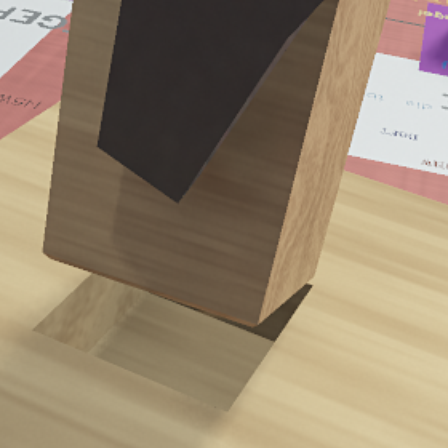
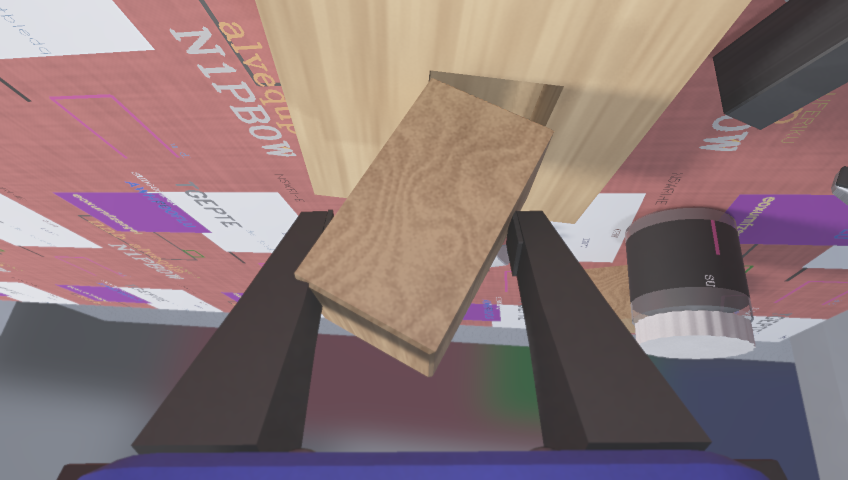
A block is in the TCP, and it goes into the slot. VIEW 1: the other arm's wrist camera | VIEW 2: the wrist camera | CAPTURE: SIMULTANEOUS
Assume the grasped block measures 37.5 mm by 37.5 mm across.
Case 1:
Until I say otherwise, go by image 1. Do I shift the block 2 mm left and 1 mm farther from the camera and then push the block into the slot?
Not yet. Swing the block's rear end 9° left and 22° closer to the camera, pivoting on its tip. Twist it 3° clockwise, as seen from its rear end. Then make that move, and guide it straight in.
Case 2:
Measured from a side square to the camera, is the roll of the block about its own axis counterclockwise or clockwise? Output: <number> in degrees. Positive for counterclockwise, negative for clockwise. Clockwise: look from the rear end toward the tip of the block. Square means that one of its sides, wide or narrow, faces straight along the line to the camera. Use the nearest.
-19
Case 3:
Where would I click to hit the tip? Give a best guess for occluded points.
[191, 270]
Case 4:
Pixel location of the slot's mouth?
[181, 306]
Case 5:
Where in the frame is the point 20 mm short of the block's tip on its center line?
[214, 159]
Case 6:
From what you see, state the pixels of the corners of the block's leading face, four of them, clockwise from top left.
[50, 258], [145, 228], [307, 280], [252, 327]
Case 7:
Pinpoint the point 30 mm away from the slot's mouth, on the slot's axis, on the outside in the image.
[186, 164]
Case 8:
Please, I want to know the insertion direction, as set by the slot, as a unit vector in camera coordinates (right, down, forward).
[-0.11, 0.68, 0.72]
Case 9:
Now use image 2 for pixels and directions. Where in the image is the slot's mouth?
[485, 120]
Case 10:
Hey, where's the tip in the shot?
[484, 141]
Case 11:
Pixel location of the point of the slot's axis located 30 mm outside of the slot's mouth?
[480, 202]
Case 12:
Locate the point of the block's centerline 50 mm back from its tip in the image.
[404, 273]
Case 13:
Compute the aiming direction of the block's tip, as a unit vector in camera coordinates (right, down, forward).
[0.48, -0.80, 0.36]
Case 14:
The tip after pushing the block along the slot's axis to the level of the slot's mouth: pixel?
[486, 117]
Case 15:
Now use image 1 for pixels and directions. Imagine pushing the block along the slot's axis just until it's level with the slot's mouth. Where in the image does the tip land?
[189, 309]
